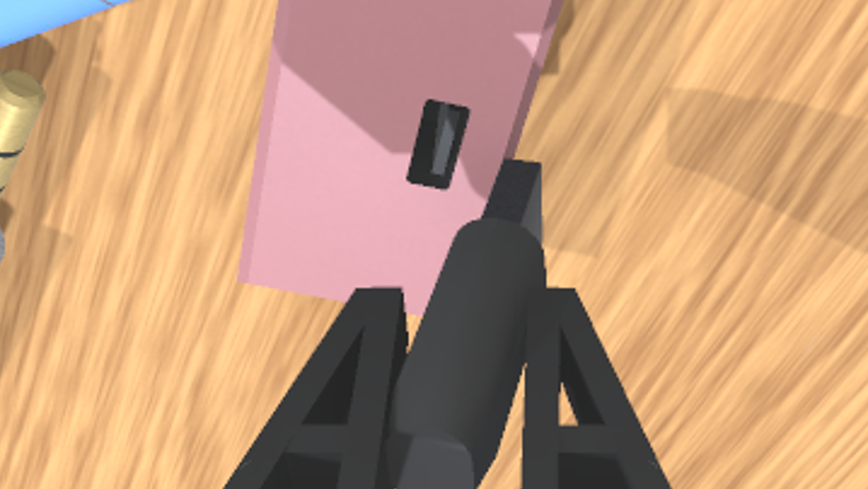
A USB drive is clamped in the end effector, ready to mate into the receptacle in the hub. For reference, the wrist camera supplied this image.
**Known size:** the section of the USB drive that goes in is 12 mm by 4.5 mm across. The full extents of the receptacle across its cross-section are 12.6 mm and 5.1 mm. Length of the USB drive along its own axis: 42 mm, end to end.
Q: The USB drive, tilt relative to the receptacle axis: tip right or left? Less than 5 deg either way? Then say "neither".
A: right
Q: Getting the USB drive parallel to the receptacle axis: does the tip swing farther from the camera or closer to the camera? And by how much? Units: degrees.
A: 3 deg closer
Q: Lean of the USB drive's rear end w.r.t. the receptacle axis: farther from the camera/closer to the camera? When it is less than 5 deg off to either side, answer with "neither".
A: neither
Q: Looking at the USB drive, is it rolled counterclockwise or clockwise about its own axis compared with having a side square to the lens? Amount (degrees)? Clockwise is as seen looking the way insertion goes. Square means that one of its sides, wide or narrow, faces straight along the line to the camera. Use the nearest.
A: 16 deg counterclockwise
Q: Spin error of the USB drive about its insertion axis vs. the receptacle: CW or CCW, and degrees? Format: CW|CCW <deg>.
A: CCW 15
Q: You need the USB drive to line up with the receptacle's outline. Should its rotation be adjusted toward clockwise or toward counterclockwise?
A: It should be adjusted toward clockwise.
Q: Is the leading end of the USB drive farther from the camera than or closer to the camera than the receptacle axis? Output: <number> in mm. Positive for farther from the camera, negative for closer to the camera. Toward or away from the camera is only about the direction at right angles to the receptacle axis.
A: 6.4
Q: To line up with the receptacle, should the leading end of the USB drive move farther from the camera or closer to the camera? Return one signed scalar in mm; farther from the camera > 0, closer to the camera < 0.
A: -6.4
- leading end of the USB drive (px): (523, 200)
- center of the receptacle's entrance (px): (437, 146)
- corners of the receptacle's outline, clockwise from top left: (425, 98), (471, 108), (448, 191), (405, 182)
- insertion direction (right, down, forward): [0.00, -0.71, 0.70]
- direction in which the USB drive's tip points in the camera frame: [0.18, -0.65, 0.73]
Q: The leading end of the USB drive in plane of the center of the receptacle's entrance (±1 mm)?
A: yes
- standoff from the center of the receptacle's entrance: 0.9 mm
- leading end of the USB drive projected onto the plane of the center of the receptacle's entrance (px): (523, 195)
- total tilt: 11 deg
